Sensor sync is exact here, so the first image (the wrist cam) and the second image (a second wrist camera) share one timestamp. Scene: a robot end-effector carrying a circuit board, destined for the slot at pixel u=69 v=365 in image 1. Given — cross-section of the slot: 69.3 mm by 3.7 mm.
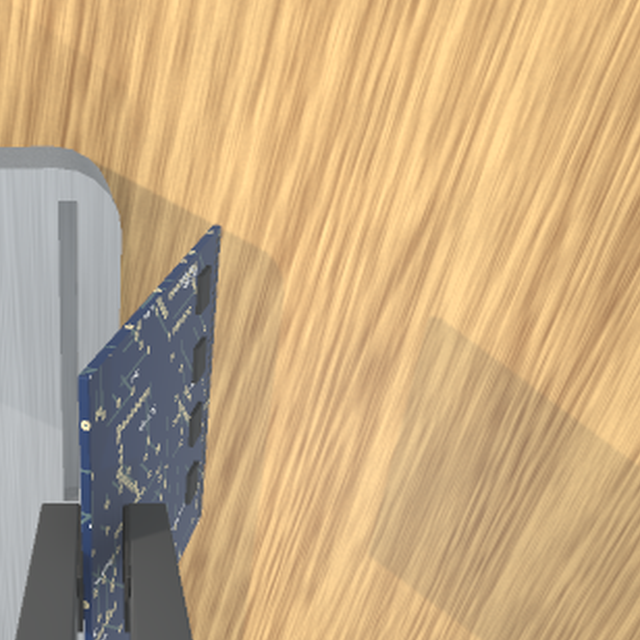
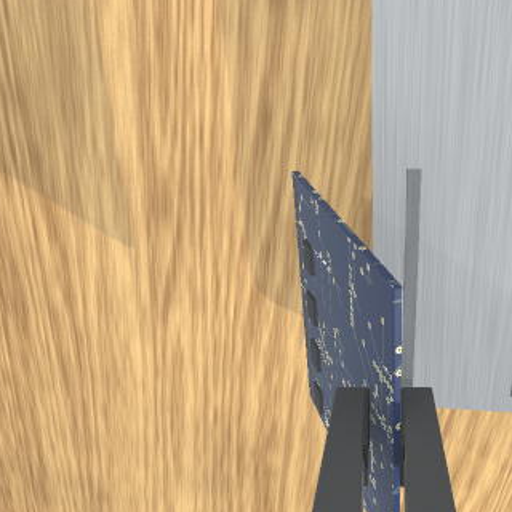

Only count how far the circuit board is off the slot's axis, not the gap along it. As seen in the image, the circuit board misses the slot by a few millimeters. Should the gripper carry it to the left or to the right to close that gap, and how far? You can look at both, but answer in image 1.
To the left, 26.7 mm
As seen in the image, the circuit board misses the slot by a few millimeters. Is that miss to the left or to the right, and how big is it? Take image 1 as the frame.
To the right, 26.7 mm
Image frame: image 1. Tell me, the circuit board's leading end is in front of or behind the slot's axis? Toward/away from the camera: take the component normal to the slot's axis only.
behind
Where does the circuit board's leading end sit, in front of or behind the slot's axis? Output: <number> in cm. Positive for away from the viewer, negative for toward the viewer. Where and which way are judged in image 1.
0.94
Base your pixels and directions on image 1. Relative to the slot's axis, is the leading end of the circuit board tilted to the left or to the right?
right
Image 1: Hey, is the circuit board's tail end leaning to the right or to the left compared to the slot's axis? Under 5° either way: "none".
left
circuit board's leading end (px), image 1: (207, 383)
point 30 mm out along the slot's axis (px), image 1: (78, 433)
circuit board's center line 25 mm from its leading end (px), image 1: (171, 441)
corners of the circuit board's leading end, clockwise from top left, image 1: (213, 230), (221, 231), (202, 510), (195, 508)
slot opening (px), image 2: (410, 291)
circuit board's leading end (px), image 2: (304, 293)
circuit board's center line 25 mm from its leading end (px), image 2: (331, 338)
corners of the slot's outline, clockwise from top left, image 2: (406, 168), (421, 169), (412, 390), (400, 390)
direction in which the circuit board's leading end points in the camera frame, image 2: [-0.36, -0.50, 0.79]
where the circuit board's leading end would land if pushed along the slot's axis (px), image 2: (309, 280)
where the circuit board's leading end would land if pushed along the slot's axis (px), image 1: (200, 368)
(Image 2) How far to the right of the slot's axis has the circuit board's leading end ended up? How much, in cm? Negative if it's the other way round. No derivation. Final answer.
-2.79
